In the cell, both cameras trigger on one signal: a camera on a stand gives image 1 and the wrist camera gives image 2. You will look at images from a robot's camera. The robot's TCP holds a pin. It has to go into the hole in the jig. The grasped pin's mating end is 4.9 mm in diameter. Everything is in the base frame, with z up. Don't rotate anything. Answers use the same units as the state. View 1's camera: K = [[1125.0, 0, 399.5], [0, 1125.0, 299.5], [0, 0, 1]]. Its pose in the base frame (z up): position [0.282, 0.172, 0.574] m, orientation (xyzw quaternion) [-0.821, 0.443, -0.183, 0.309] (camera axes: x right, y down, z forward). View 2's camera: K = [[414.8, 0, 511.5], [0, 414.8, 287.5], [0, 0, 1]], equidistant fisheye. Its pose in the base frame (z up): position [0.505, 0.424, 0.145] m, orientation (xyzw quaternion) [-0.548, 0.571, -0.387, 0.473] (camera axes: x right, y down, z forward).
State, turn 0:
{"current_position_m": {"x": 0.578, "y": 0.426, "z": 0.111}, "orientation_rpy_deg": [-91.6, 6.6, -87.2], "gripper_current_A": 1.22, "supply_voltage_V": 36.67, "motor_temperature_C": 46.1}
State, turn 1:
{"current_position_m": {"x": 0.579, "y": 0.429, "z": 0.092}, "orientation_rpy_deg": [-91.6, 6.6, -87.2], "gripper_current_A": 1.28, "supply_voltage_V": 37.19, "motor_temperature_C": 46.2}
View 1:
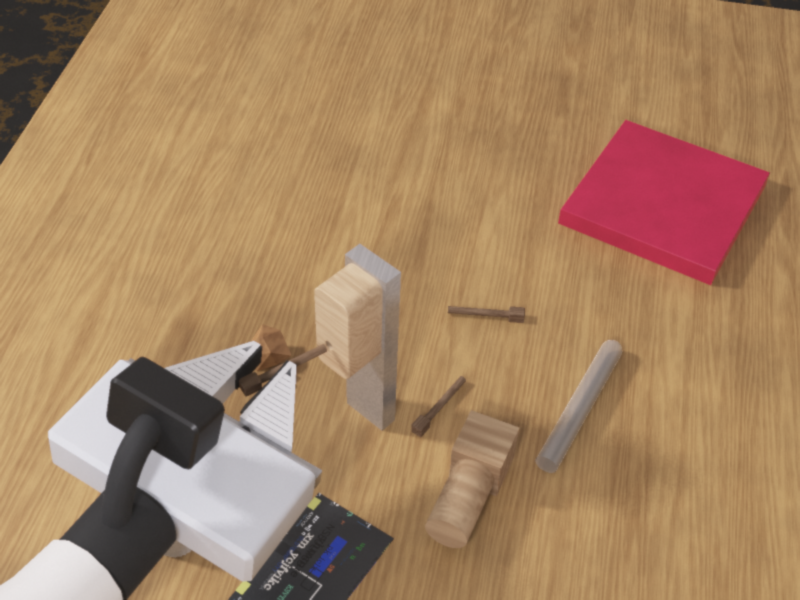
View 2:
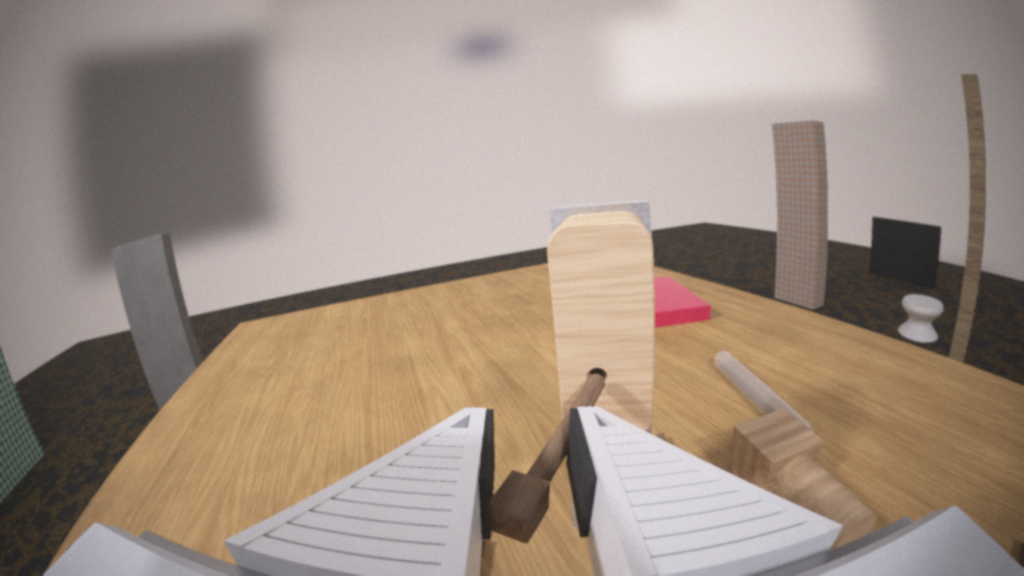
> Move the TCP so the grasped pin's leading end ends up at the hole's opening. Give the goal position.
{"x": 0.582, "y": 0.428, "z": 0.092}
